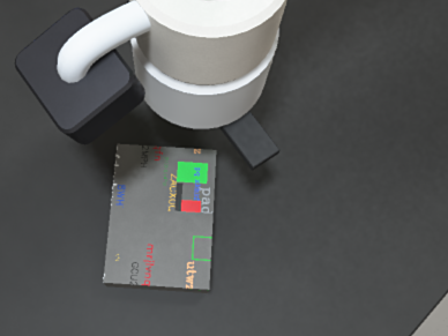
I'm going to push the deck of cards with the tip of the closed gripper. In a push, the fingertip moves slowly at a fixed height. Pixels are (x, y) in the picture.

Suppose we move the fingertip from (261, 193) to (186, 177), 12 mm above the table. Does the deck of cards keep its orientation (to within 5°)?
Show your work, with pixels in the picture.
In the picture, it goes mostly left.
The center of mass is at (161, 217).
The push's line passes above the center of mass.
Pushing left, above the center of mass, turns it counterclockwise.
Answer: No
